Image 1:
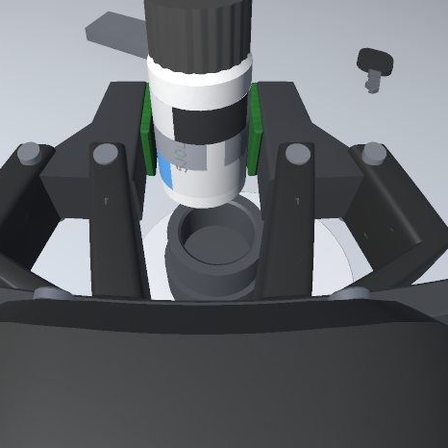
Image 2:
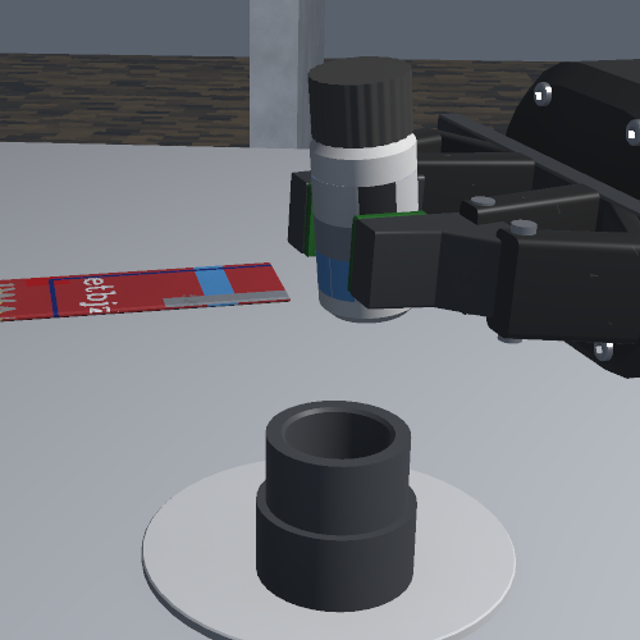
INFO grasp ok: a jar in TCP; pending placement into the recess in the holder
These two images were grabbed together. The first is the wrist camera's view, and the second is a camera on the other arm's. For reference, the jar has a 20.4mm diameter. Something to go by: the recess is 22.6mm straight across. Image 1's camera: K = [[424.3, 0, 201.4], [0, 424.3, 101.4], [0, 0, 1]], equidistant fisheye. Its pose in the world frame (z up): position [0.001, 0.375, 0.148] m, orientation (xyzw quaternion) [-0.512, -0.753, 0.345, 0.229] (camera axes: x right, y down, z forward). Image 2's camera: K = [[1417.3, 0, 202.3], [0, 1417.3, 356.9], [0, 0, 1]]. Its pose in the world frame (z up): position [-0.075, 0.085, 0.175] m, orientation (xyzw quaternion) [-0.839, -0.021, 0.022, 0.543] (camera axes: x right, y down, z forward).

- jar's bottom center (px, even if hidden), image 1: (203, 181)
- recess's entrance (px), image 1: (217, 230)
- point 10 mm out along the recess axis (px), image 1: (218, 212)
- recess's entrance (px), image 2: (338, 432)
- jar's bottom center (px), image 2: (370, 305)
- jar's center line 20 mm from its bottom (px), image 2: (365, 213)
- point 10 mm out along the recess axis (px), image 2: (339, 389)
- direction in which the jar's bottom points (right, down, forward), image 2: [0.09, 0.89, 0.45]
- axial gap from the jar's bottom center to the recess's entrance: 29.9 mm
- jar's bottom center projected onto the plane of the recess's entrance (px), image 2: (365, 437)
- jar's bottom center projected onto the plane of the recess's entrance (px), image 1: (203, 242)

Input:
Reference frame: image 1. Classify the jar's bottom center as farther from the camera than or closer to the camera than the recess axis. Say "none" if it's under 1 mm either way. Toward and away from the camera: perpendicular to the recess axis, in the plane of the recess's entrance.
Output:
closer

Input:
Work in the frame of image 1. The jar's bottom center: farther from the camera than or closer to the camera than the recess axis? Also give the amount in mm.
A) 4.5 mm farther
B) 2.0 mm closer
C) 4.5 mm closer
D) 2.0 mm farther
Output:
C

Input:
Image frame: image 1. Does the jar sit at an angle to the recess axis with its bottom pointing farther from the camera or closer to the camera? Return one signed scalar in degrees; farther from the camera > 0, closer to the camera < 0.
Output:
-5.1

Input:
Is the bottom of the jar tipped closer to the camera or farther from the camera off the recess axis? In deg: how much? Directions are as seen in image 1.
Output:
5.1° closer

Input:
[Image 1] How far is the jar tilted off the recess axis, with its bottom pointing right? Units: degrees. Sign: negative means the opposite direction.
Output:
1.0

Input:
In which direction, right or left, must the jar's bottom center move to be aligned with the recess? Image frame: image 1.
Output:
right

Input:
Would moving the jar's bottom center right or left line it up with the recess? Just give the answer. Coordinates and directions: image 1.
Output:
right
